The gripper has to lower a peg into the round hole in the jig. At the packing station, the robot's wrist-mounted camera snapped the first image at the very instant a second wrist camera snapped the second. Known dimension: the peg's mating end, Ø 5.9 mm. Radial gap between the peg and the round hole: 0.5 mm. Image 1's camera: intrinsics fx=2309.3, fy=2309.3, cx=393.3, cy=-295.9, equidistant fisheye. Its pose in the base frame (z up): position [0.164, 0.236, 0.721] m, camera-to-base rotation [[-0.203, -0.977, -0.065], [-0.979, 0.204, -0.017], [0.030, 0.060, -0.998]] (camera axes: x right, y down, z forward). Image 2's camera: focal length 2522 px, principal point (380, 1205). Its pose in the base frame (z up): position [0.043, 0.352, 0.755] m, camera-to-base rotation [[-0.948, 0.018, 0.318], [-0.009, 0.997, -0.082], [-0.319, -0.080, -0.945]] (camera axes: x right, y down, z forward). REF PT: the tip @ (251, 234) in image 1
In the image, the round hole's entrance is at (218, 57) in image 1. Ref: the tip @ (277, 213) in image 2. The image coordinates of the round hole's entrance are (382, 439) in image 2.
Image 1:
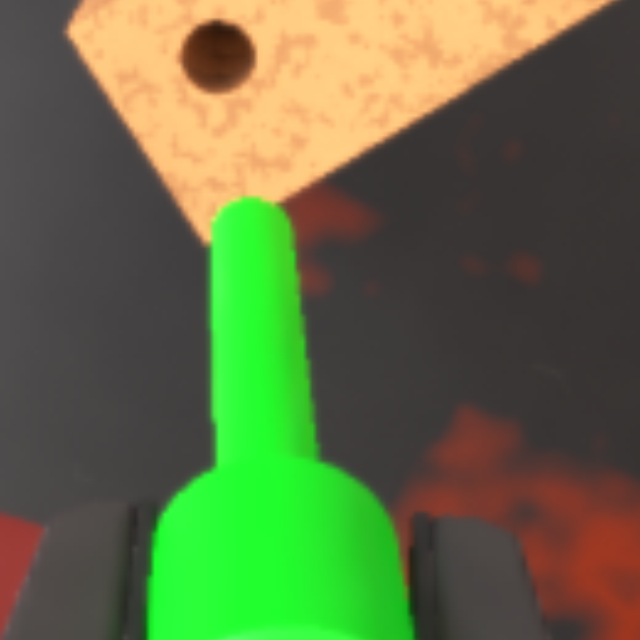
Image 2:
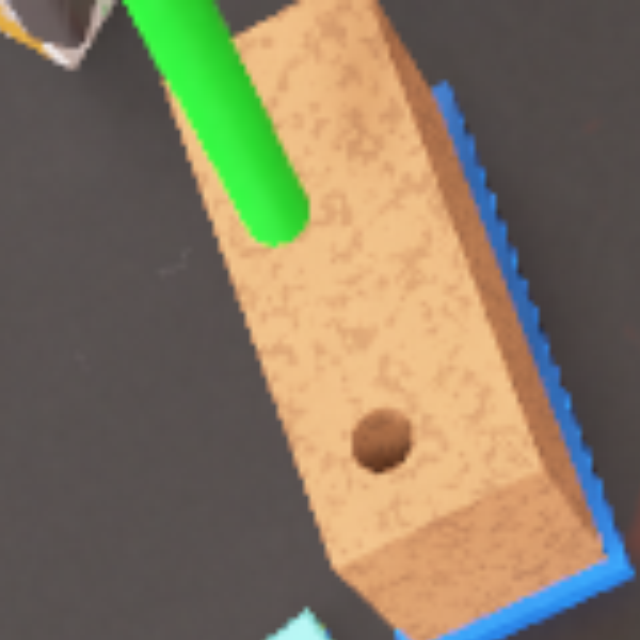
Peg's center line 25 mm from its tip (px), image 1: (261, 386)
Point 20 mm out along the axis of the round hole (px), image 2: (315, 362)
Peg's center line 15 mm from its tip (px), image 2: (229, 120)
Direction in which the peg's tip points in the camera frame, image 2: [0.21, 0.11, 0.97]
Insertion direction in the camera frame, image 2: [0.32, 0.08, 0.94]
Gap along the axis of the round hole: 42.5 mm
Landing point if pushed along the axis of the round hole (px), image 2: (426, 402)
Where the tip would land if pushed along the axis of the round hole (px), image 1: (265, 100)

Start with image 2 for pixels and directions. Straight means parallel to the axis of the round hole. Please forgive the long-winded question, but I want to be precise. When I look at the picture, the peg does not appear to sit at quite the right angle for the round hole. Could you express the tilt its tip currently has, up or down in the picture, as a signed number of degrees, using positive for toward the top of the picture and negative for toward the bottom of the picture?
-1.8°

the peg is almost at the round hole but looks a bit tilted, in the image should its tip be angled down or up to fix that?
its tip should be angled up.

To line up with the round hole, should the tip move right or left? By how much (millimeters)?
4.7 mm left

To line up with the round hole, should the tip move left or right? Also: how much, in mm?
4.7 mm left

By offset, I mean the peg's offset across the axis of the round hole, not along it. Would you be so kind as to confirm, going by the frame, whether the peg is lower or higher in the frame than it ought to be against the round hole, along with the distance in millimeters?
Higher, 3.3 mm

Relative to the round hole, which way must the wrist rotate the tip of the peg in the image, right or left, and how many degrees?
Right, 6.3 degrees
